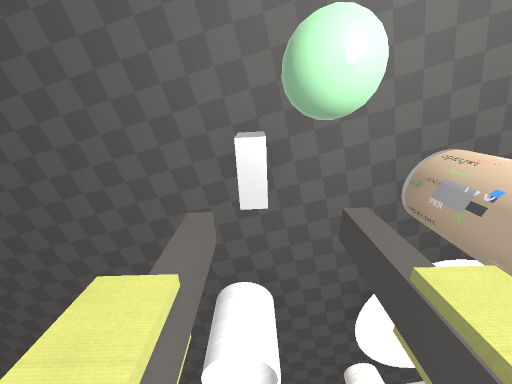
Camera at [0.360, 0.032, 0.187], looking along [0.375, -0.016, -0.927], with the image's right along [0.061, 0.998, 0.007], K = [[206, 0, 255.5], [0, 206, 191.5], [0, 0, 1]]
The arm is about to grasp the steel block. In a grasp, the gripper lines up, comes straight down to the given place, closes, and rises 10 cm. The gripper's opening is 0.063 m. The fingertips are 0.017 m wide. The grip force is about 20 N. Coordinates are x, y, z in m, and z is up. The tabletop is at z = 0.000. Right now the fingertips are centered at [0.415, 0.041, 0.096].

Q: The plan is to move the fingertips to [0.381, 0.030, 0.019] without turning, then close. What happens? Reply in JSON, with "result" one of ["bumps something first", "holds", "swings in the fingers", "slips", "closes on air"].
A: {"result": "holds"}

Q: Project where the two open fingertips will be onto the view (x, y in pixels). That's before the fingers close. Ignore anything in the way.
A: [213, 138] and [292, 136]

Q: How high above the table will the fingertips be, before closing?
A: 0.019 m

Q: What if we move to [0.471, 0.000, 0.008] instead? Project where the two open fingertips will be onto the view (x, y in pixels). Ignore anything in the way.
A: [198, 230] and [260, 229]

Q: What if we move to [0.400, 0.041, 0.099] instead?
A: [209, 202] and [345, 198]

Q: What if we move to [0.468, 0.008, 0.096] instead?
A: [173, 305] and [277, 302]

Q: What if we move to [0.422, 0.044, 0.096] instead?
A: [224, 238] and [344, 234]

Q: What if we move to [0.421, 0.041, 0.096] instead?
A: [217, 236] and [338, 233]

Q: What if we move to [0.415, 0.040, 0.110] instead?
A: [207, 242] and [349, 238]

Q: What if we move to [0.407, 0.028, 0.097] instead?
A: [187, 216] and [316, 212]

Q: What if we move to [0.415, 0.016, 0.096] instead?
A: [166, 228] and [289, 225]
